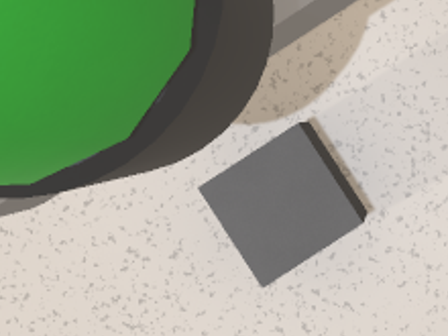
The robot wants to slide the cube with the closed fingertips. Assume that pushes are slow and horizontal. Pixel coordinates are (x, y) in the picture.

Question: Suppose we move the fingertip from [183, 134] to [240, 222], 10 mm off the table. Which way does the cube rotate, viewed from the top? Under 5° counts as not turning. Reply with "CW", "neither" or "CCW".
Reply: CCW

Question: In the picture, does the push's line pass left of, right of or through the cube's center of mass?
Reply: Left of it

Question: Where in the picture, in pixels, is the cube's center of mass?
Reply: [287, 200]
